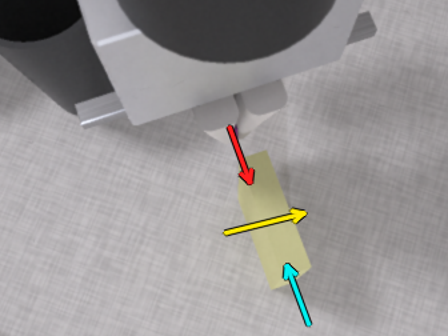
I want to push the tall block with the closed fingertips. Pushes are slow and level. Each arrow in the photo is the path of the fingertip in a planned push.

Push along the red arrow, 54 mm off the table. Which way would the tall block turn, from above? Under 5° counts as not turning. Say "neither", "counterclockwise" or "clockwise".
neither
